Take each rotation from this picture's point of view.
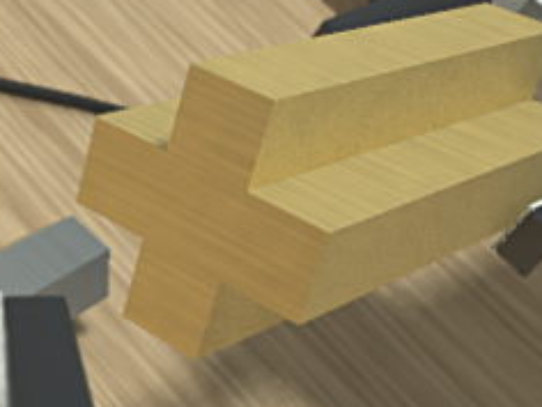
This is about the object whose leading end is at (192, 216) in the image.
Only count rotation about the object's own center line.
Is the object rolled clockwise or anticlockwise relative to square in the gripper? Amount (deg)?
19° anticlockwise
